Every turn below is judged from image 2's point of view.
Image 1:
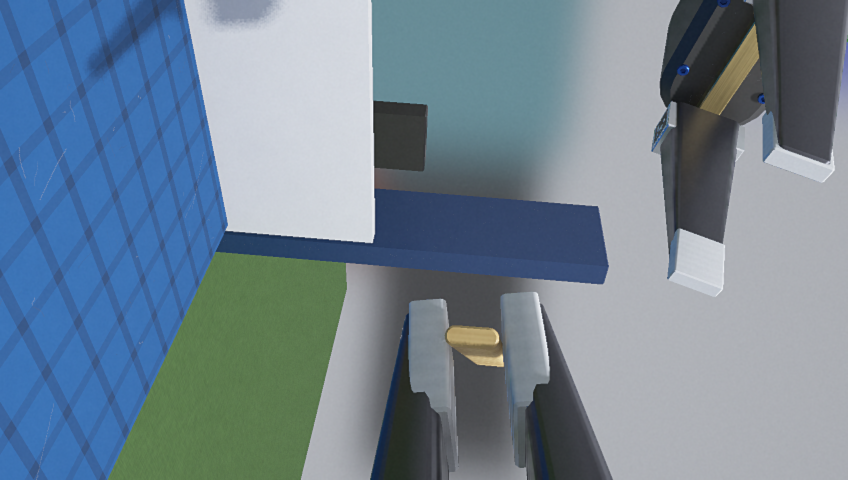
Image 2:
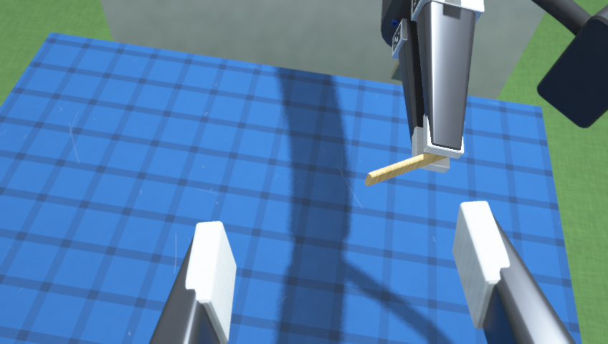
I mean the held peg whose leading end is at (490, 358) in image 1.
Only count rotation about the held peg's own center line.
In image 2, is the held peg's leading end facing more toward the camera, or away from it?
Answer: toward
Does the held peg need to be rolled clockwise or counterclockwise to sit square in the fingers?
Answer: clockwise
